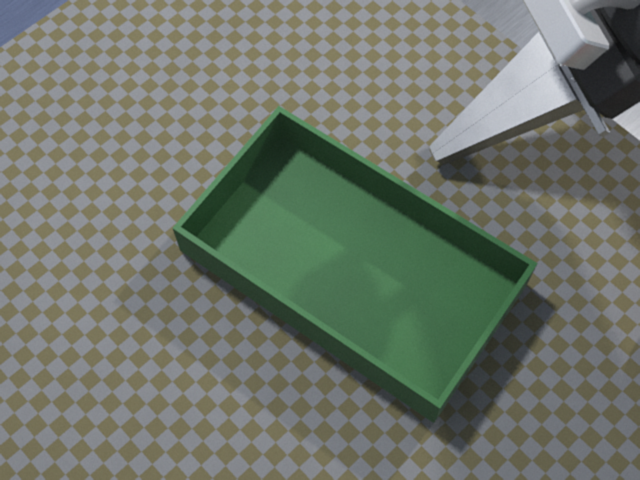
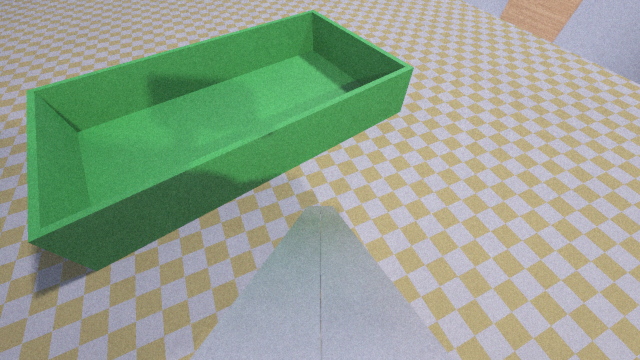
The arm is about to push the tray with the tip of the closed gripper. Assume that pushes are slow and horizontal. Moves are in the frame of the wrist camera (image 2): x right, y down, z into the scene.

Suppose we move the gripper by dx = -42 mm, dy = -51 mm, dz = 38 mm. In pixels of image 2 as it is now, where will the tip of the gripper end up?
[258, 133]

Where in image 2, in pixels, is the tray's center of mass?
[239, 110]

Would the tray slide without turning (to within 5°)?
Yes.

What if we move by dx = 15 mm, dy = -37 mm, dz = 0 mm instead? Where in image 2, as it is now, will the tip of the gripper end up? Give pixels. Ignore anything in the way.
[347, 146]
